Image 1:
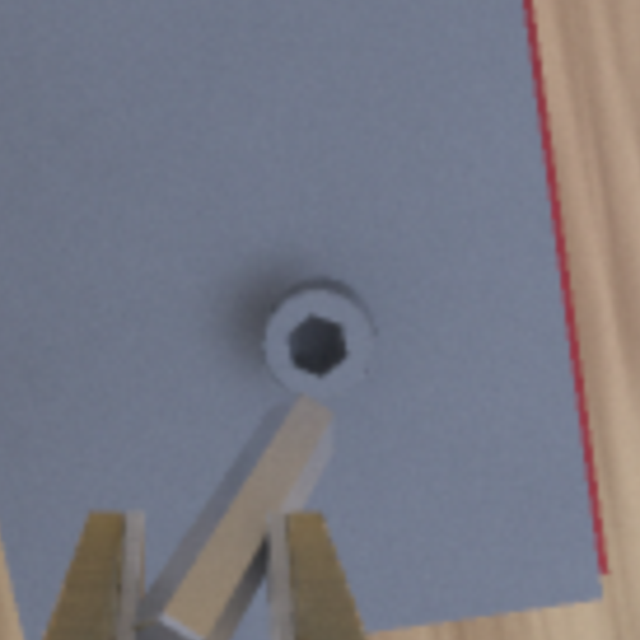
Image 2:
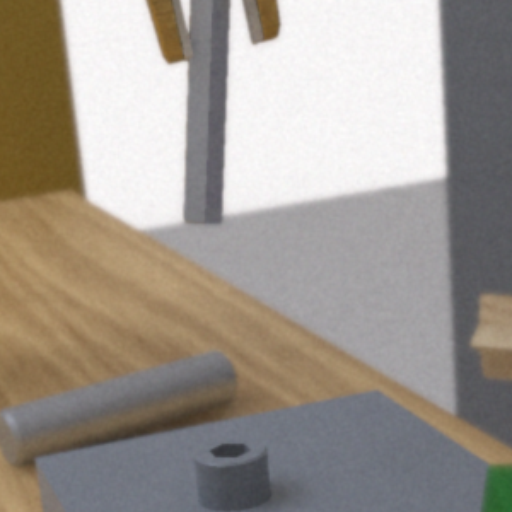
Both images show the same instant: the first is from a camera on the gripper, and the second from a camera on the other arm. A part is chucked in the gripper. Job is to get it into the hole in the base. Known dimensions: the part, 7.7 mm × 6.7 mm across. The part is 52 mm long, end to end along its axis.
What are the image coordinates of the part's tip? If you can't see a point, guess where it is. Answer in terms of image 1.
(303, 427)
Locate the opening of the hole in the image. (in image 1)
(317, 345)
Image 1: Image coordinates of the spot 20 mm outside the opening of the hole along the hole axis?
(307, 379)
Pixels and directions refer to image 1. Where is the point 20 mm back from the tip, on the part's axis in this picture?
(257, 502)
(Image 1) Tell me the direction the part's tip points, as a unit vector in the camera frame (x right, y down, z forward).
[0.25, -0.42, 0.87]
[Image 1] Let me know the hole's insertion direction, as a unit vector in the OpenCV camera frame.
[0.11, -0.31, 0.94]
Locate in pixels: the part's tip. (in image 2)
(202, 223)
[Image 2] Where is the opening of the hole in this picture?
(230, 450)
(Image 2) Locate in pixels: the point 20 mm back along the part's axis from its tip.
(206, 106)
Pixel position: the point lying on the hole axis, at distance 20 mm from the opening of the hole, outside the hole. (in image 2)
(219, 347)
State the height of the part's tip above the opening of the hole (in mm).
43 mm
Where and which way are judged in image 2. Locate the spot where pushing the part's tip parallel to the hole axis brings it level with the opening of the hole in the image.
(225, 450)
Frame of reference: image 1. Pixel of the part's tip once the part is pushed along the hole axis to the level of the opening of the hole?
(323, 347)
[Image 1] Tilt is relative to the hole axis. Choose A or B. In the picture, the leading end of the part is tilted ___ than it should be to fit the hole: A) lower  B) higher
B
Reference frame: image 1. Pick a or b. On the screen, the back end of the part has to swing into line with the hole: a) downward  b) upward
b
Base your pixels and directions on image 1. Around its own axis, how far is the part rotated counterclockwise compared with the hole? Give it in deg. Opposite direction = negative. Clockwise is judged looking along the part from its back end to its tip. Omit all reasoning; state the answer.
-11
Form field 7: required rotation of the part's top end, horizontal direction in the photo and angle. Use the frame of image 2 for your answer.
Left, 8°
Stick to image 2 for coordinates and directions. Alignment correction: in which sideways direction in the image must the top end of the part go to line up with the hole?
Left
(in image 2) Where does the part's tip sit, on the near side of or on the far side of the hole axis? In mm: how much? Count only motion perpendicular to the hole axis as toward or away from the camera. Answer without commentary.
0 mm
